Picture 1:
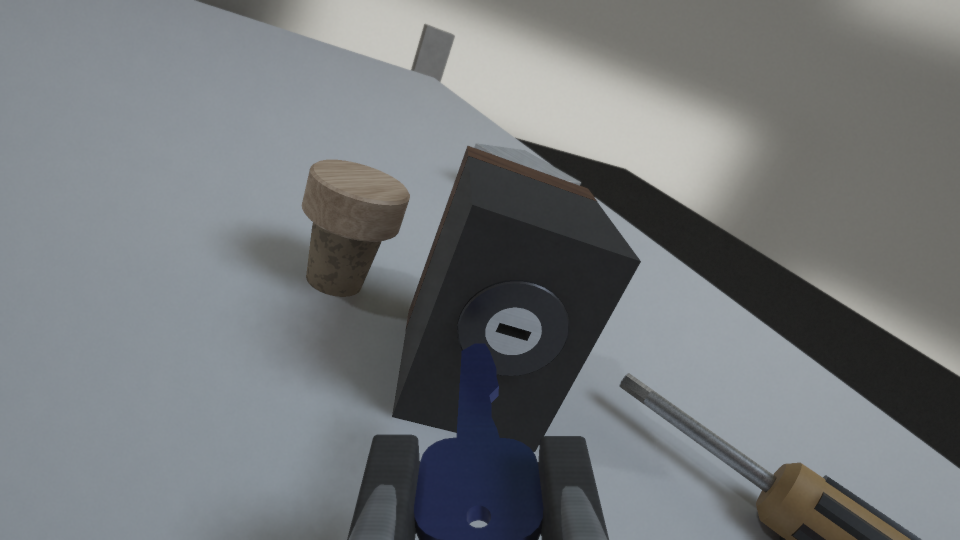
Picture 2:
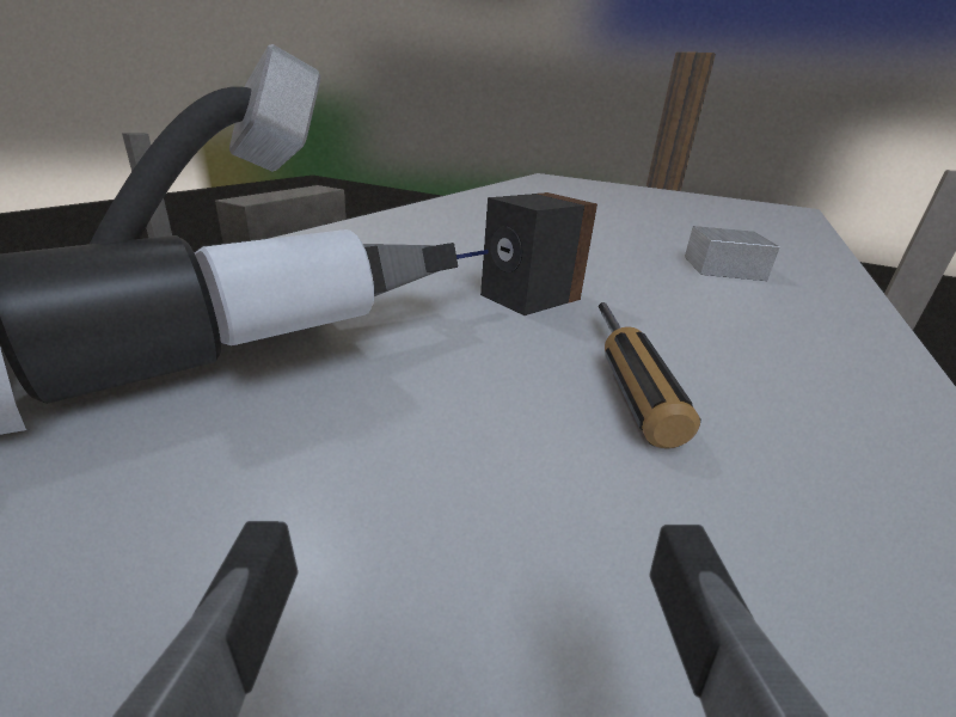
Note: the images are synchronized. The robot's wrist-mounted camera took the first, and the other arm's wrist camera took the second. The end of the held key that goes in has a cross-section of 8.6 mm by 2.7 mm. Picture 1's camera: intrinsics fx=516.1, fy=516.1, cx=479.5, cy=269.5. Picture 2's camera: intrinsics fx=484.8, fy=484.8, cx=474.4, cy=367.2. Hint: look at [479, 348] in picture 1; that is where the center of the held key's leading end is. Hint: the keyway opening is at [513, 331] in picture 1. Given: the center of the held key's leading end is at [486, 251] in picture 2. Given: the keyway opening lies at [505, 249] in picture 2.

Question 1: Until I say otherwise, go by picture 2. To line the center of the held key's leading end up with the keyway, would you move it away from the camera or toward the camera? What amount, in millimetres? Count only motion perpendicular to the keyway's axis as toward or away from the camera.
9.0 mm toward
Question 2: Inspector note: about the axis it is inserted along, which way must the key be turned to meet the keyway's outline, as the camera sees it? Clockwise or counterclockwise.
clockwise
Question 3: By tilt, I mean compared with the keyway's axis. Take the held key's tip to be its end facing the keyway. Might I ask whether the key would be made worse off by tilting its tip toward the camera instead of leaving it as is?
Yes
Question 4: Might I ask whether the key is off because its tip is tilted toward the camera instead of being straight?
Yes
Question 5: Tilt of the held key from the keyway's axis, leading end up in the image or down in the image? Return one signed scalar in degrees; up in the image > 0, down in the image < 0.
0
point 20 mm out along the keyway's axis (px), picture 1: [522, 381]
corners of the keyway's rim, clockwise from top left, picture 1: [499, 322], [531, 331], [527, 341], [495, 331]
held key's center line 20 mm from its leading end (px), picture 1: [479, 404]
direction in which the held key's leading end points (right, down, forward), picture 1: [0.00, -0.46, 0.89]
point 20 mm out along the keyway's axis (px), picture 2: [481, 253]
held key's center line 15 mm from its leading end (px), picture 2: [468, 254]
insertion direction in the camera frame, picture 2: [0.76, -0.27, 0.59]
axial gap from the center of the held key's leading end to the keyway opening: 7.8 mm
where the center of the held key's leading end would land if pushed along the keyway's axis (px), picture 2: [495, 250]
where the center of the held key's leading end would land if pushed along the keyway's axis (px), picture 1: [478, 330]
